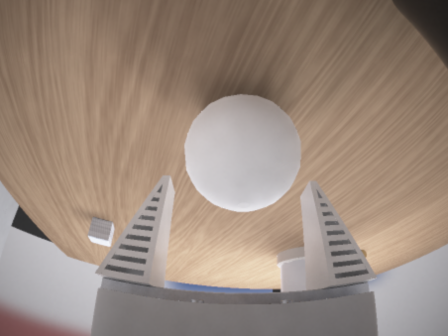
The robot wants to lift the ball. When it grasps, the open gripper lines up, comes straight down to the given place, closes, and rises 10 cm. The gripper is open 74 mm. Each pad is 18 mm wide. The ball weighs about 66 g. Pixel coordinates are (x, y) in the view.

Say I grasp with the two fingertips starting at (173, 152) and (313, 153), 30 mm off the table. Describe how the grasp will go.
It's held firmly, and lifts cleanly.
